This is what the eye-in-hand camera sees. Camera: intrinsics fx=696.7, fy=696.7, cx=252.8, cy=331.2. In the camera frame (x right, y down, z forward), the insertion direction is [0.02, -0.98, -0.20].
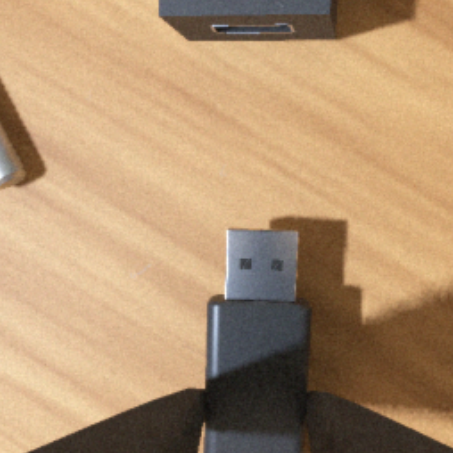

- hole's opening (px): [252, 28]
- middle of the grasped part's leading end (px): [262, 229]
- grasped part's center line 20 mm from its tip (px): [258, 344]
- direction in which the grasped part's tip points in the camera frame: [0.04, -0.98, -0.20]
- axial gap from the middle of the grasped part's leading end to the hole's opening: 31.8 mm
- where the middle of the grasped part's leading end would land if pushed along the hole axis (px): [268, 28]
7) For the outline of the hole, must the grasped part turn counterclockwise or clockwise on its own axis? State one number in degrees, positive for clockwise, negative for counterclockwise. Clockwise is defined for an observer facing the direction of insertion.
-8.7
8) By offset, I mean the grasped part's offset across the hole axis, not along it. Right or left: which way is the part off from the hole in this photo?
It's off to the right.
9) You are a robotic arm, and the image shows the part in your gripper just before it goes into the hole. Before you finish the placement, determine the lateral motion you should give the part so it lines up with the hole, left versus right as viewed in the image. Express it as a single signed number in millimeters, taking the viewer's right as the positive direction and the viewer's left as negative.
-2.5 mm
